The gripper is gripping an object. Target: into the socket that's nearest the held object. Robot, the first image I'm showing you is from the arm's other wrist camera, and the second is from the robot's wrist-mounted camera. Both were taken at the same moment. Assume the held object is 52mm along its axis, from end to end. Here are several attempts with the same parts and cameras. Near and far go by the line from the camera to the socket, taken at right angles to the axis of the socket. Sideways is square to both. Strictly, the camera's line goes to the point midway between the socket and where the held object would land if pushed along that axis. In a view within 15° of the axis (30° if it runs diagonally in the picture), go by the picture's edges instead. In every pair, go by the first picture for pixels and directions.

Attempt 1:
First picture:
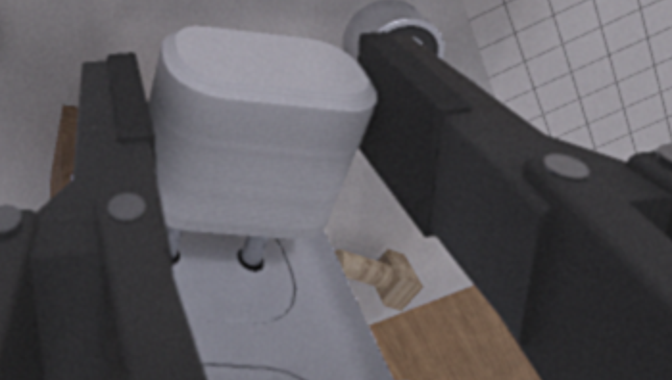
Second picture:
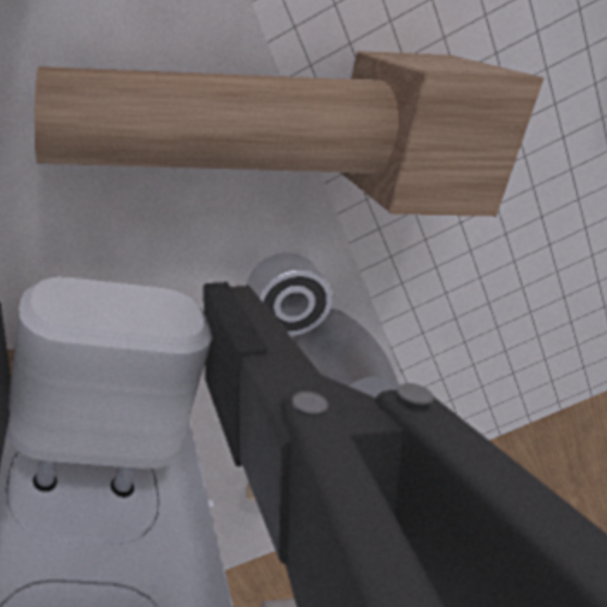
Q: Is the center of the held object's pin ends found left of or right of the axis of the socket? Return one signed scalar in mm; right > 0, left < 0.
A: -0.1

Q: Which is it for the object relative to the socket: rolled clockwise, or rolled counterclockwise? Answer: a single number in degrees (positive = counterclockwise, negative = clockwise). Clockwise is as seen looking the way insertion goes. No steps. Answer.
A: 0

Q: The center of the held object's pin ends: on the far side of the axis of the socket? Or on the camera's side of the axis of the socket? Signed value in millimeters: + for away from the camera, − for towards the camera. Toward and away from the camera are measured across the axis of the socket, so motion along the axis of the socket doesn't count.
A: 0.2

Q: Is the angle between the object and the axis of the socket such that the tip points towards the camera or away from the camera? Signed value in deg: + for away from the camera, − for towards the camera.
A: 0

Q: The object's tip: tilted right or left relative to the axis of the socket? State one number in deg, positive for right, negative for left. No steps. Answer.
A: 0

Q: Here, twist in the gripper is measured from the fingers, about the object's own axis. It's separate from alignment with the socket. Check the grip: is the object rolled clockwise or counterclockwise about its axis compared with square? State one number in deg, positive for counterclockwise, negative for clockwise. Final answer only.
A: -1
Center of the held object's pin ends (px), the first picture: (208, 255)
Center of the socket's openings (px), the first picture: (208, 256)
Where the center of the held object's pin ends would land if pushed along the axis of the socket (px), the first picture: (208, 255)

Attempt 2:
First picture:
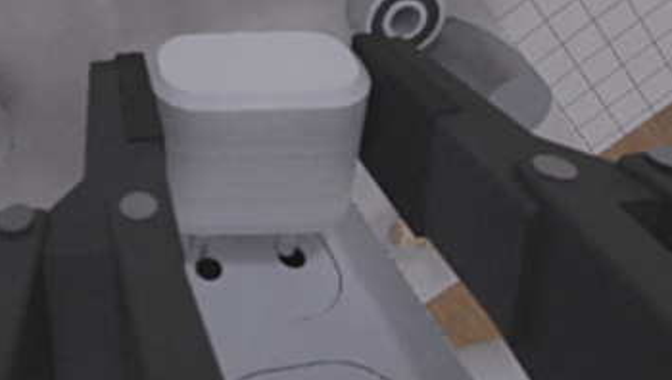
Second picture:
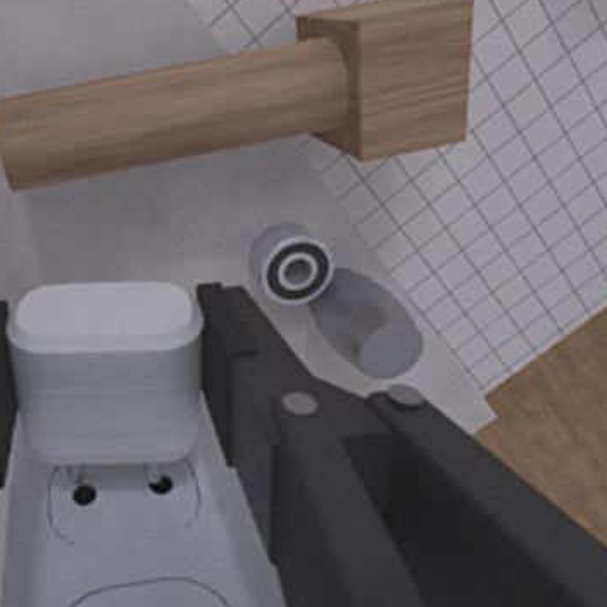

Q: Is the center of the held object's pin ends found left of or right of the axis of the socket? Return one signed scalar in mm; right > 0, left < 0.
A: -2.1

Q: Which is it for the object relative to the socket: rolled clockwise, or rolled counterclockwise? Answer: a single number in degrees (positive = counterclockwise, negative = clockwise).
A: -8

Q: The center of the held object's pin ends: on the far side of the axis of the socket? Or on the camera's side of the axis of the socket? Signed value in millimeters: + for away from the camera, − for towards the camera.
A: 1.1

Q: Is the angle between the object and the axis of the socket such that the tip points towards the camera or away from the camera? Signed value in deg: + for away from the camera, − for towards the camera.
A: 5

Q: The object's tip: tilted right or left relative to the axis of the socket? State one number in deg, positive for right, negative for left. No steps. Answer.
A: -2

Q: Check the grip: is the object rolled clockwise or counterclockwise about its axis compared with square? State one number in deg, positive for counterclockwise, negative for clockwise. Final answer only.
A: -4
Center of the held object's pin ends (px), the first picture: (241, 249)
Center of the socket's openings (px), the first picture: (250, 262)
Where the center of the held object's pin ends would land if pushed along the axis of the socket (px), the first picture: (240, 257)

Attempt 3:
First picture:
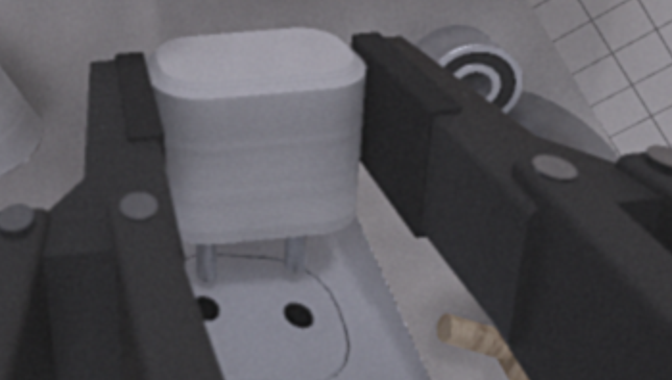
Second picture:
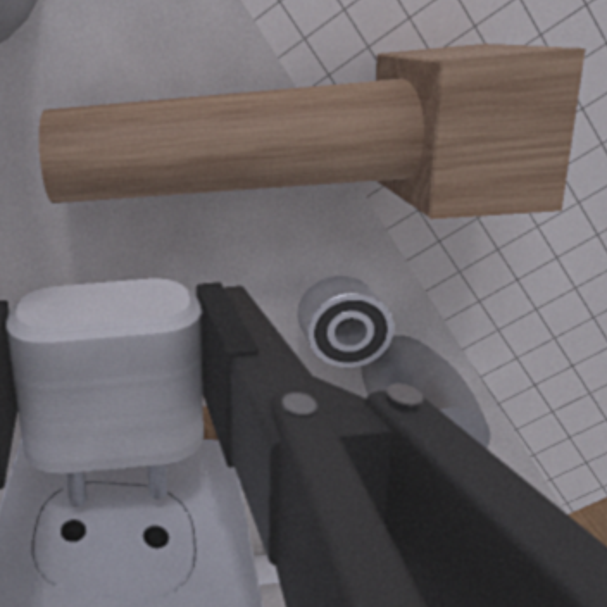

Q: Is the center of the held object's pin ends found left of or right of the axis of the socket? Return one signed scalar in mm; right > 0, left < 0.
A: -1.1

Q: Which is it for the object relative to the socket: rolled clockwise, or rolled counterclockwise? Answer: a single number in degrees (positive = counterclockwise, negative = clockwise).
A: 7

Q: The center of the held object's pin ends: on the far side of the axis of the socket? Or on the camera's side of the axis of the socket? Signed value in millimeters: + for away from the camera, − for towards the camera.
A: 5.9

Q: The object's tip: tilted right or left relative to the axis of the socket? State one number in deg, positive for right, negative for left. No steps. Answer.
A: 5

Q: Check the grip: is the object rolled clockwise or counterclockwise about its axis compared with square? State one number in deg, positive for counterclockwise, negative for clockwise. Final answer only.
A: 0
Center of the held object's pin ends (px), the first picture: (250, 271)
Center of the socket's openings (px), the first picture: (251, 311)
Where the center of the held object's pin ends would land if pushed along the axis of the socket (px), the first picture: (248, 287)
